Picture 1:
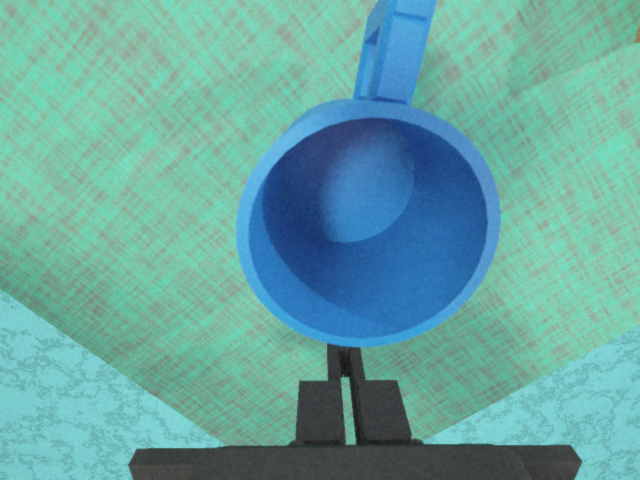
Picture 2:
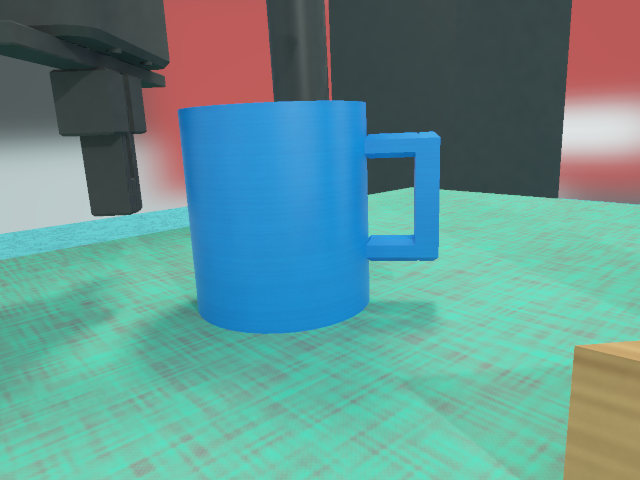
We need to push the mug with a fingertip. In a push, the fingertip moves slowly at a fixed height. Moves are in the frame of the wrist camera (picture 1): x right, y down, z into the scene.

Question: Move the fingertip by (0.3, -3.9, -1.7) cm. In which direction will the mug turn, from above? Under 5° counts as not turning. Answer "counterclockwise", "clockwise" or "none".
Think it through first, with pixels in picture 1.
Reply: The push goes from (341, 341) to (350, 259).
In picture 1, it goes mostly up.
The center of mass is at (355, 182). Projected to the push's height, it's at (356, 186).
The push's line passes through the center of mass.
Pushing up, through the center of mass, slides it with almost no turn.
Answer: none

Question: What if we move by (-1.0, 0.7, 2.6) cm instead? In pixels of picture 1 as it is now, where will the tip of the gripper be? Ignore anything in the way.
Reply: (320, 339)

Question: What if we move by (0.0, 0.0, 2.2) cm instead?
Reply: (338, 329)

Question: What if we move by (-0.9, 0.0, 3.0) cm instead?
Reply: (321, 325)

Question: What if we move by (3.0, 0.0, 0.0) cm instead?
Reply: (405, 341)
